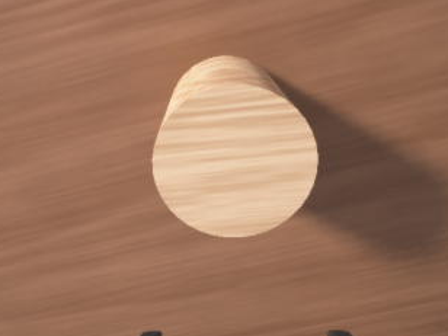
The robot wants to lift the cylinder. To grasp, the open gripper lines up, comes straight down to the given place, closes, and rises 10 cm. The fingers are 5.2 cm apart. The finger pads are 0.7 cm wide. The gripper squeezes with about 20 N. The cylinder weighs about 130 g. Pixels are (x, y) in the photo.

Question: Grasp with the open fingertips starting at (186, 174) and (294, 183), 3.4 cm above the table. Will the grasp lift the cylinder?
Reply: No
